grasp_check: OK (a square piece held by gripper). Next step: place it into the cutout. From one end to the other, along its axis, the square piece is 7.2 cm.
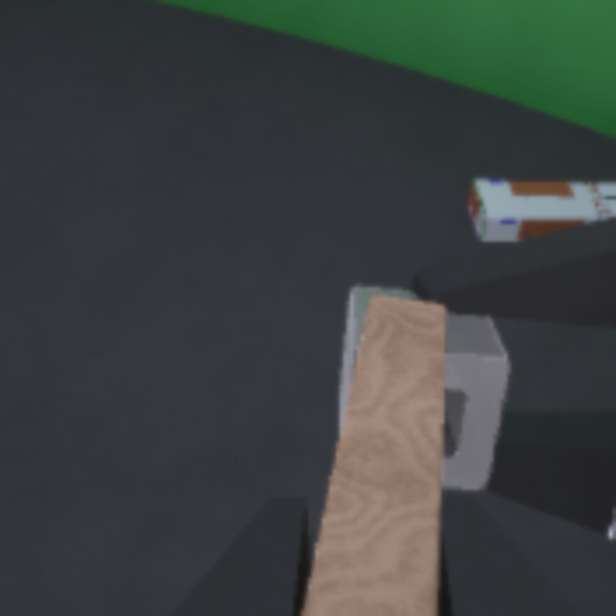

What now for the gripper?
Tilt the square piece's tail end 8.0° right and 2.3° to the near side, pivoting on its leading end. Move the square piece 0.0179 m to the far side. Then slide it straight in.
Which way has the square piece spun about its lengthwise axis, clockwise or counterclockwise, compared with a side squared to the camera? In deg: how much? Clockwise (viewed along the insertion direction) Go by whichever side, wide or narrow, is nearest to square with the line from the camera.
1.7° clockwise
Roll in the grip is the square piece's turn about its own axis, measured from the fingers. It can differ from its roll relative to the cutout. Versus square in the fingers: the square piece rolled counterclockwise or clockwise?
clockwise
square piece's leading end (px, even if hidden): [403, 332]
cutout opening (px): [424, 422]
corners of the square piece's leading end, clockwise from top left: [374, 296], [442, 306], [432, 366], [366, 357]
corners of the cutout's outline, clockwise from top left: [391, 386], [466, 392], [455, 457], [383, 452]
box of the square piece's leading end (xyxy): [366, 296, 442, 366]
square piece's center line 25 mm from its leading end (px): [393, 414]
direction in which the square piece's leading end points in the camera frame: [0.08, -0.48, 0.87]
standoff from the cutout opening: 0.0016 m
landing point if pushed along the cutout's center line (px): [402, 328]
